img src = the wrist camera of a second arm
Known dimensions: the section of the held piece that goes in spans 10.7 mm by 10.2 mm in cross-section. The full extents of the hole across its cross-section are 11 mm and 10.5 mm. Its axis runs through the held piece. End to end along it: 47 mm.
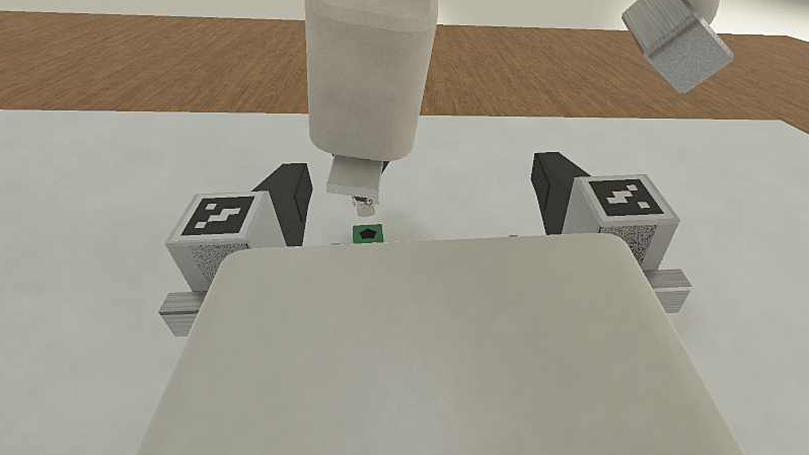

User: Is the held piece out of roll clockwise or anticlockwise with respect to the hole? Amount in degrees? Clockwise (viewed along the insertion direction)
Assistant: 14 deg anticlockwise

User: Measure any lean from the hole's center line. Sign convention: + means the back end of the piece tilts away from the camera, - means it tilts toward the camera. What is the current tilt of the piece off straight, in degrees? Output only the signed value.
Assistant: +20

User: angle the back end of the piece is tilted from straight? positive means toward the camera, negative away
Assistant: -20°

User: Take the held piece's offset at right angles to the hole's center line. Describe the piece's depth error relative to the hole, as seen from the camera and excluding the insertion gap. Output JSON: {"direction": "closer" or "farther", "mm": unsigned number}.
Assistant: {"direction": "closer", "mm": 5.5}

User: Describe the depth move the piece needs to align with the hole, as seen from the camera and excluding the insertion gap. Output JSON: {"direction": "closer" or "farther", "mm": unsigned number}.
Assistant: {"direction": "farther", "mm": 5.5}
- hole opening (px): (367, 233)
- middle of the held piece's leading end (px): (367, 214)
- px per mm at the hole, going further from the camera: 1.0
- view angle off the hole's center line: 52 deg
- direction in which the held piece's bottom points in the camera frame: [0.13, 0.97, 0.21]

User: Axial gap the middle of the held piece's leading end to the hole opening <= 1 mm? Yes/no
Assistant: no
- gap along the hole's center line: 18.7 mm
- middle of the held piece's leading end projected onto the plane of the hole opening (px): (368, 239)
